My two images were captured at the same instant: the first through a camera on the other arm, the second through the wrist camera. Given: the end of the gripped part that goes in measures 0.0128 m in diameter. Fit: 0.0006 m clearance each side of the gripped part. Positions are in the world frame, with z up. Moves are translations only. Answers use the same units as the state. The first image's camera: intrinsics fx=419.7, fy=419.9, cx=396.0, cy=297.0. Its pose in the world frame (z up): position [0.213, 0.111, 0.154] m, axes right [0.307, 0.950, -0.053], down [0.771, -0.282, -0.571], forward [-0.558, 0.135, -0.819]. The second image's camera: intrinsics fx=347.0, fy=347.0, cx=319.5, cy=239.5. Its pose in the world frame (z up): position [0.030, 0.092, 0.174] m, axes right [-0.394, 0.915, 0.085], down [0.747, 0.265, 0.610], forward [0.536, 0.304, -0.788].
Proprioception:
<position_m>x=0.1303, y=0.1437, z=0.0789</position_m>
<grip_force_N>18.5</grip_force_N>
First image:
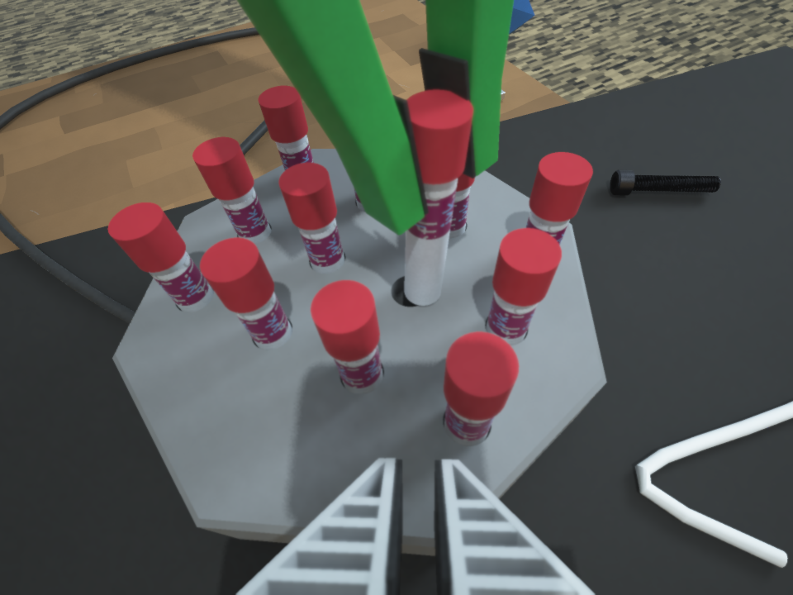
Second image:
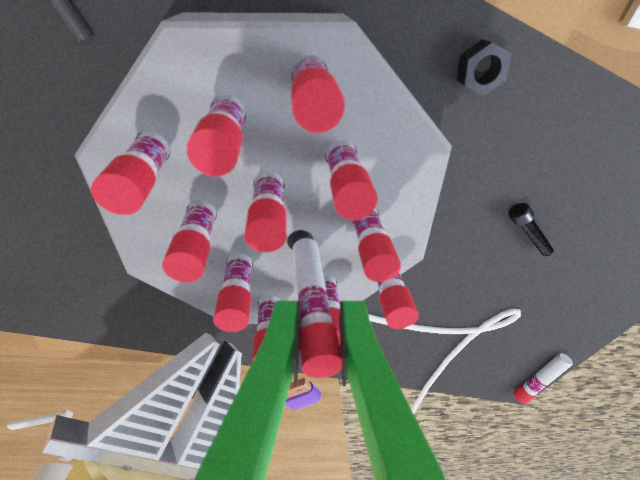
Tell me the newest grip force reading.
18.5 N
